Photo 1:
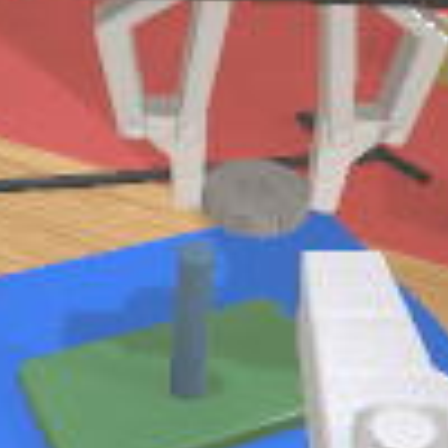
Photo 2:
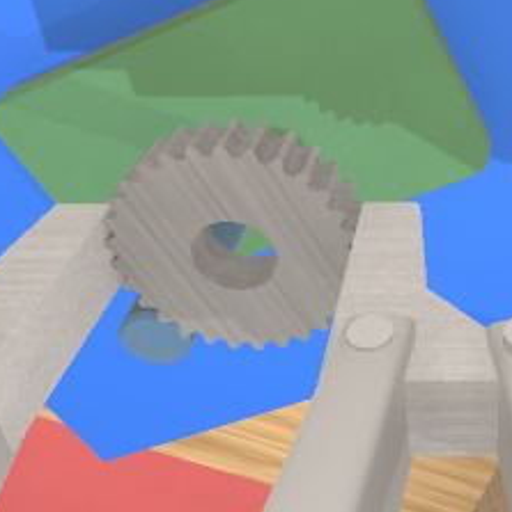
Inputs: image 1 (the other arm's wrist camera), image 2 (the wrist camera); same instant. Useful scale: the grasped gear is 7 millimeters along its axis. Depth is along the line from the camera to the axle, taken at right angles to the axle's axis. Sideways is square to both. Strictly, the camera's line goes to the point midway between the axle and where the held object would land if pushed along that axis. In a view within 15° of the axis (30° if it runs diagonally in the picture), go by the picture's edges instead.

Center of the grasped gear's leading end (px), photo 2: x=249, y=224
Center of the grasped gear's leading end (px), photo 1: x=253, y=206
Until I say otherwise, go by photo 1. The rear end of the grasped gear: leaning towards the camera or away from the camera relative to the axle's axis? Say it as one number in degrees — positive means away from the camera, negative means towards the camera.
0
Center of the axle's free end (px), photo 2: x=153, y=341
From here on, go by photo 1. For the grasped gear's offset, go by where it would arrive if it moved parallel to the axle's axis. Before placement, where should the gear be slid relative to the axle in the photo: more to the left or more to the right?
It should be slid more to the left.
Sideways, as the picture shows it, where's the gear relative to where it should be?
Too far right
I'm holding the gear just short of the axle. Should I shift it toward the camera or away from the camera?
I should shift it toward the camera.
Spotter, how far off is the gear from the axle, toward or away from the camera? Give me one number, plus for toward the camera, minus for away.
-23.8 mm
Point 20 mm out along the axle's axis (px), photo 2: x=94, y=452
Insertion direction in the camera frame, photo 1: [-0.07, 0.82, 0.56]
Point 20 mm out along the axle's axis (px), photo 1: x=201, y=189
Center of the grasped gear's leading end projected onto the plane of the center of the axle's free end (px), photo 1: x=253, y=206
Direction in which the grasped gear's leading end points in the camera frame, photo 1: [-0.07, 0.82, 0.56]
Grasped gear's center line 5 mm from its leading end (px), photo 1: x=255, y=192
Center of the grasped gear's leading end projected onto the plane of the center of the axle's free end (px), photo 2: x=249, y=224
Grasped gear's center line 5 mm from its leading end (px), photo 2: x=238, y=246
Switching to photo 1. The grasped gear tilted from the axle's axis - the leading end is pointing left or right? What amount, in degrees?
0°
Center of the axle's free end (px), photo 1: x=196, y=249
